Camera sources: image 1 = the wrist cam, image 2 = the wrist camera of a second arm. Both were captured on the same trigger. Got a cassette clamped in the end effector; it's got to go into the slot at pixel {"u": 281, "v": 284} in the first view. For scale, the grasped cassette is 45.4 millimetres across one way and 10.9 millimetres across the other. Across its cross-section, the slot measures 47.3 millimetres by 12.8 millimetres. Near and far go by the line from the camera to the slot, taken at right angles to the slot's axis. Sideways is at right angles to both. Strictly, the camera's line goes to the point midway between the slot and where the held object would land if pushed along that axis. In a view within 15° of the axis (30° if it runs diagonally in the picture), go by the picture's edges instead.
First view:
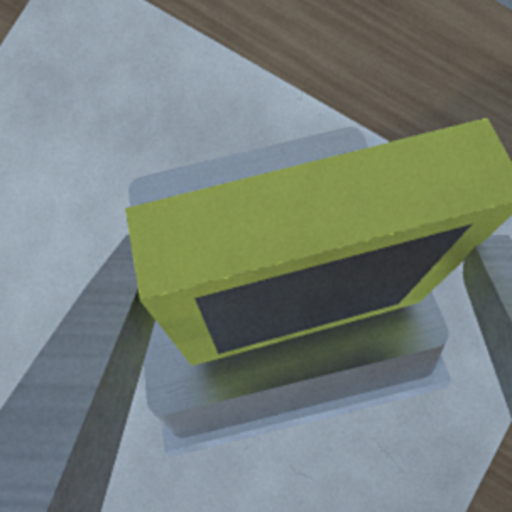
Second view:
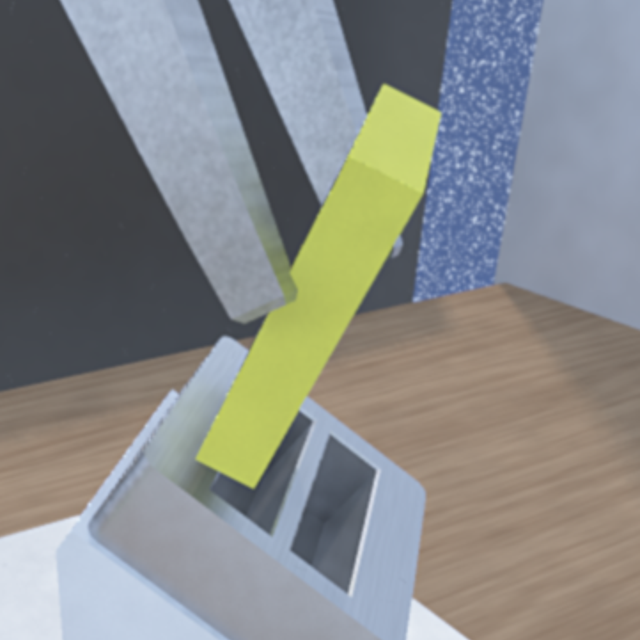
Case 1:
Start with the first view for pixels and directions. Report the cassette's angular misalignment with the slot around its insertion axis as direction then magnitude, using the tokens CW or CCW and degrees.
CCW 2
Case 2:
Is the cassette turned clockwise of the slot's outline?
No.
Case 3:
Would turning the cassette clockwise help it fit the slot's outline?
Yes.
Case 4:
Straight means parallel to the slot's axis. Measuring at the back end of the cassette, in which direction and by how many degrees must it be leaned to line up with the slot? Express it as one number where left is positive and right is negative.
+5°
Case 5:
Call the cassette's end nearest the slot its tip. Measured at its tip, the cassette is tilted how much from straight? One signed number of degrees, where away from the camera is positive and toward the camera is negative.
+10°
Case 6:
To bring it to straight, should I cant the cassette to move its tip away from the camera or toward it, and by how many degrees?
Tip toward the camera, 10°
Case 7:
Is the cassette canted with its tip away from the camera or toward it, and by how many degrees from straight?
Tip away from the camera, 10°
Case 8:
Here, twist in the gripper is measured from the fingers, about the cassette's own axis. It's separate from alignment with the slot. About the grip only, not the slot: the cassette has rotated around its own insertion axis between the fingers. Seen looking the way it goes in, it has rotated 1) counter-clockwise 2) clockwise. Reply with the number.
1
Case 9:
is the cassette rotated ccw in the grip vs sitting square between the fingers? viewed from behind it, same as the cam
yes
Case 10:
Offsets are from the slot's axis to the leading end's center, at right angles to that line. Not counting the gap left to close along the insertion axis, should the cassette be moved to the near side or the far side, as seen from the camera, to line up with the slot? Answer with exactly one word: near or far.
far
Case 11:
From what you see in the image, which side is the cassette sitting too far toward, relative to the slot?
The right
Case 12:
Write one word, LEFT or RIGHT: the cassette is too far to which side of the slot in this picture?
RIGHT
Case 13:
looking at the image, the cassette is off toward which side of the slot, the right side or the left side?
the right side
